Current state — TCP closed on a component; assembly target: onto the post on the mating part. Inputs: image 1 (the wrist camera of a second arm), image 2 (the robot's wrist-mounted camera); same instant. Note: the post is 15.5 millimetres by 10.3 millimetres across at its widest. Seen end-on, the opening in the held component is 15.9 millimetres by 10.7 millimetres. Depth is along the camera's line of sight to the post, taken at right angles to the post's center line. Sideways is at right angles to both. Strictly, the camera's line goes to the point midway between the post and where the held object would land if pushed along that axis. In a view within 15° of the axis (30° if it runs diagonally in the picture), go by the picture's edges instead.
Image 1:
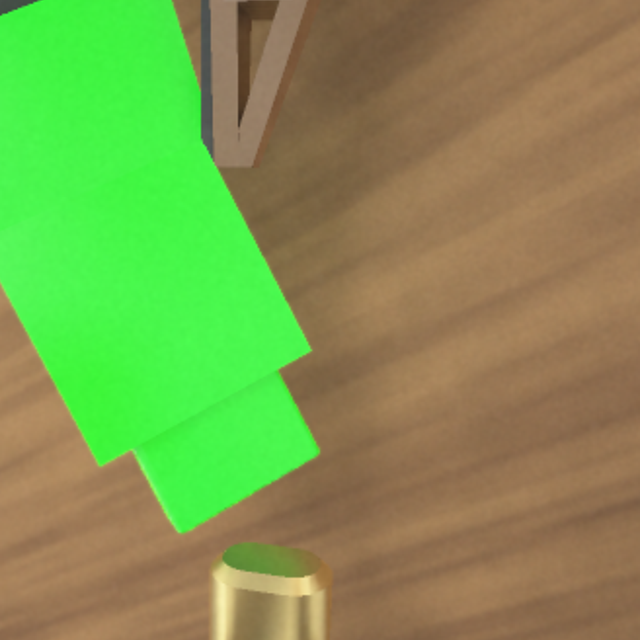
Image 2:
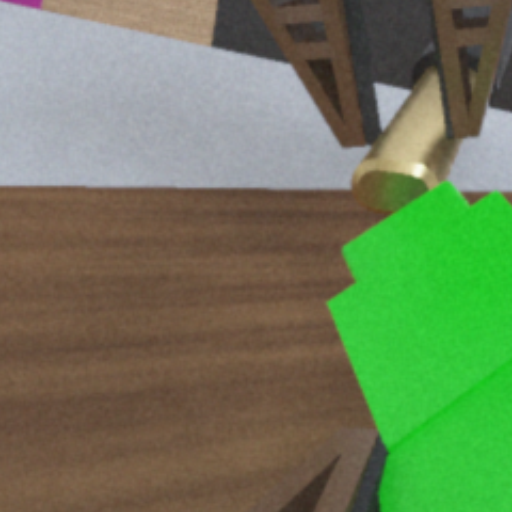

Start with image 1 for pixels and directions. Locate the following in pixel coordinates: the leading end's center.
(241, 486)
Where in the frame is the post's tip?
(271, 559)
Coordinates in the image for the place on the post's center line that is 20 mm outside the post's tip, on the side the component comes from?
(274, 408)
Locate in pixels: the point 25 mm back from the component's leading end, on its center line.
(152, 319)
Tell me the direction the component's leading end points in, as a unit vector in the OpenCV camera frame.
[0.46, 0.88, 0.05]
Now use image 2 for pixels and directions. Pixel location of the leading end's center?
(414, 243)
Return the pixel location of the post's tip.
(393, 191)
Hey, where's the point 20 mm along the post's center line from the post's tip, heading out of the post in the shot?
(362, 246)
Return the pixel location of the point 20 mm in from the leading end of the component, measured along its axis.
(458, 314)
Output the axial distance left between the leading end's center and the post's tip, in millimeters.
6.7
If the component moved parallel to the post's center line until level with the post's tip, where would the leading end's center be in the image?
(422, 225)
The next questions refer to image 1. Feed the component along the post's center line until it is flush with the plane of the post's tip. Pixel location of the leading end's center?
(241, 532)
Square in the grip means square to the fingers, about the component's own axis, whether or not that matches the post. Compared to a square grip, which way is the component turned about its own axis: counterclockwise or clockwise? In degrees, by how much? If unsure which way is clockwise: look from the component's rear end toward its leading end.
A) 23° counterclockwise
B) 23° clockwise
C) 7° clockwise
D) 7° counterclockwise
A
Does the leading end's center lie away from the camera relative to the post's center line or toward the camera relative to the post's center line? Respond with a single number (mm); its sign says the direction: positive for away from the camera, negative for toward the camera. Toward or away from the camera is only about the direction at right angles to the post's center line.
6.9
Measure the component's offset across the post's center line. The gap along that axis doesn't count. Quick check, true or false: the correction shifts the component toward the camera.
True
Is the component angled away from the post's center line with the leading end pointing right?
yes
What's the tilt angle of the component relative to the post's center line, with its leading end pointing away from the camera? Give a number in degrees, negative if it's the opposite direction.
-11
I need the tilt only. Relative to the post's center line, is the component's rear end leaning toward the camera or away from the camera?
away
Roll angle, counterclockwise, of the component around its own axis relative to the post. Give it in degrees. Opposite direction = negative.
31
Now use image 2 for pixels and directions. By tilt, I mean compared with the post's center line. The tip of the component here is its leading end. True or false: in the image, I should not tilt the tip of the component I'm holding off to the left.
True
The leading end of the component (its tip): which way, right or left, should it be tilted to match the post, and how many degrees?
Right, 29°
